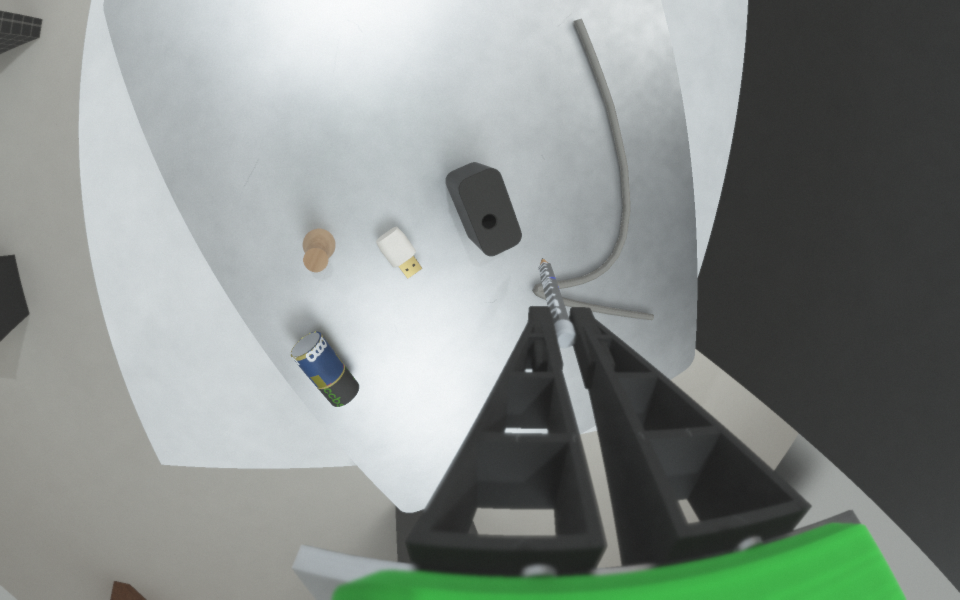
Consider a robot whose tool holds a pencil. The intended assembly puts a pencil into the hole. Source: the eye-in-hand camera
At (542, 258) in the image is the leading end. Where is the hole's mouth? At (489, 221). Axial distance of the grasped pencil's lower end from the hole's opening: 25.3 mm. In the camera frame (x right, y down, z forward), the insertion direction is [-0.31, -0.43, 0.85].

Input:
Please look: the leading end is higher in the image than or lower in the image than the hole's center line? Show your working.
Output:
Leading end at (542, 258), hole at (489, 221)
Gap along the axis ≈ 25.3 mm
Pushed straight in, it lands at (524, 244)
Its miss has a component of 26.1 px down in the image
Scale that way ≈ 1.59 px/mm
Offset = 26.1 / 1.59 = 16.4 mm
Answer: lower

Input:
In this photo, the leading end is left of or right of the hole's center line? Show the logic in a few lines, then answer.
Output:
Leading end at (542, 258), hole at (489, 221)
Gap along the axis ≈ 25.3 mm
Pushed straight in, it lands at (524, 244)
Its miss has a component of 35.4 px right
Scale that way ≈ 1.55 px/mm
Offset = 35.4 / 1.55 = 22.8 mm
Answer: right

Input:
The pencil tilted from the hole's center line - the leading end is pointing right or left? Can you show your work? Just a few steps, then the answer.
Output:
Leading end at (542, 258)
50 mm back along its center line: (552, 293)
If it were straight, that would be at (590, 295)
The difference has a component of 34.7 px left
At about 1.91 px/mm, that's 34.7 / 1.91 = 18.2 mm
Its tail end leans asin(18.2 / 50) = 21° that way, so its leading end points right
Answer: right

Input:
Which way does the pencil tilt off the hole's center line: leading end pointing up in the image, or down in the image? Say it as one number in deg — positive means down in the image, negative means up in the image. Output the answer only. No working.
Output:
2

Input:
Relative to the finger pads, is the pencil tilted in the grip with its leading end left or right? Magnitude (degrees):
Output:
0 degrees

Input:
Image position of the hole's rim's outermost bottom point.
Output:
(489, 229)

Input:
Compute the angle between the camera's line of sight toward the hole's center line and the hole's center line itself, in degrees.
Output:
25 degrees

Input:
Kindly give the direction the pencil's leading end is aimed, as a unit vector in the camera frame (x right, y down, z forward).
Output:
[0.06, -0.41, 0.91]
